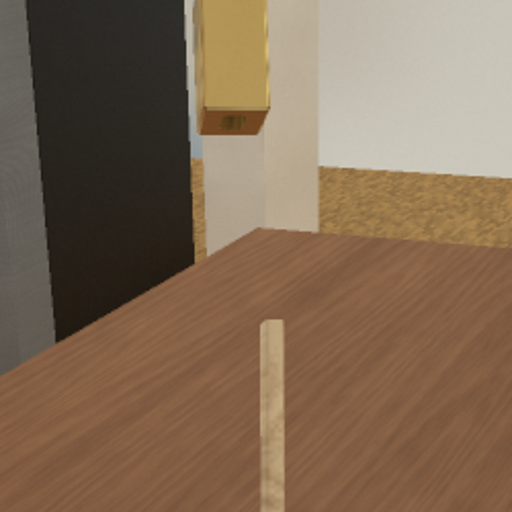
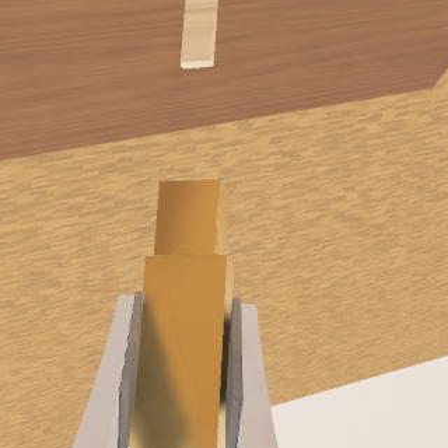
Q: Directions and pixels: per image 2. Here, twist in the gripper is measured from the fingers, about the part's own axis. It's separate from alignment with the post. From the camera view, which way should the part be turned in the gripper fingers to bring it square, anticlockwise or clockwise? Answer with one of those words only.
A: clockwise
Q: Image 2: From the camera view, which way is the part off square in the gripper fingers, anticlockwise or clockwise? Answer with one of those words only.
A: anticlockwise
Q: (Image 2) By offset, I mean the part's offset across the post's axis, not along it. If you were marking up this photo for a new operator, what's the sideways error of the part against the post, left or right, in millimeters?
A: Right, 1 mm
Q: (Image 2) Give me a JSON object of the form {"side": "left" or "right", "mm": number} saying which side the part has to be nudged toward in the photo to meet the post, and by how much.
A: {"side": "left", "mm": 1}
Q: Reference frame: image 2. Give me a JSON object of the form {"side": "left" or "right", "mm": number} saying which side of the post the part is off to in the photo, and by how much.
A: {"side": "right", "mm": 1}
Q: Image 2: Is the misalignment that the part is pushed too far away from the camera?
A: Yes
